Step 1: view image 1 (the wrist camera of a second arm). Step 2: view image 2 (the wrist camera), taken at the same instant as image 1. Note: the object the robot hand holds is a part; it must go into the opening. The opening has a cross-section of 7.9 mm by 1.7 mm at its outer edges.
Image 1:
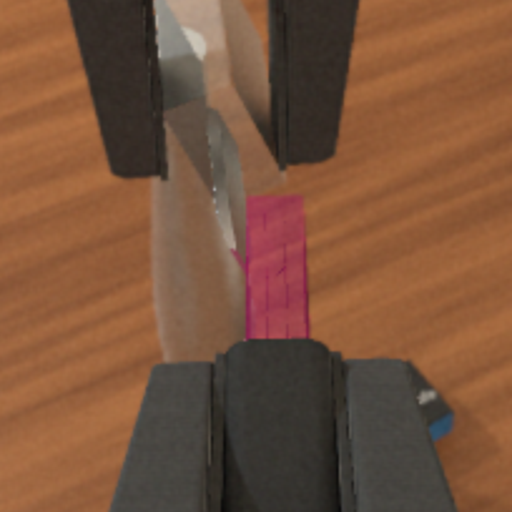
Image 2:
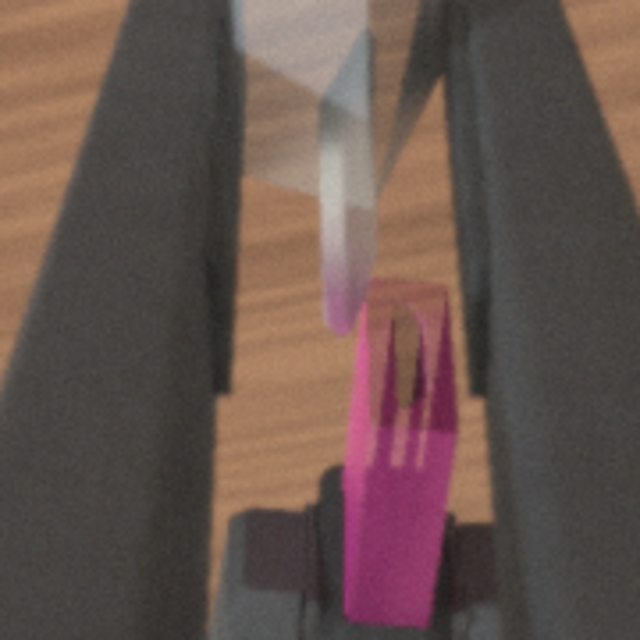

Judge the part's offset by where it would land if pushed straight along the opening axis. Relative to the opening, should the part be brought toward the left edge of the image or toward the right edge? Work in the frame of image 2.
It should be brought toward the right edge.

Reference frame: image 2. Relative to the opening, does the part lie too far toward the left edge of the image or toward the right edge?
It lies too far toward the left edge.

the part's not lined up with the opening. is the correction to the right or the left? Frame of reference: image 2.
to the right

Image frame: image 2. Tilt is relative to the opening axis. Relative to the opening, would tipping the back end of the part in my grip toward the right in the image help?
Yes

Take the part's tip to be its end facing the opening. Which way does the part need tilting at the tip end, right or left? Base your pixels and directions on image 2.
Left

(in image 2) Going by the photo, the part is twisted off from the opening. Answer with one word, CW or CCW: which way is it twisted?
CW

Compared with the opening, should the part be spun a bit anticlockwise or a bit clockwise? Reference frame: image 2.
anticlockwise

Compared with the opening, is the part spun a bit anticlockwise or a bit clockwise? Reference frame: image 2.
clockwise

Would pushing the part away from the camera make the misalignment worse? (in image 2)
Yes

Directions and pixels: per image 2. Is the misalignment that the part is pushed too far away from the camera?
Yes

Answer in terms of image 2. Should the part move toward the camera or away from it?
toward
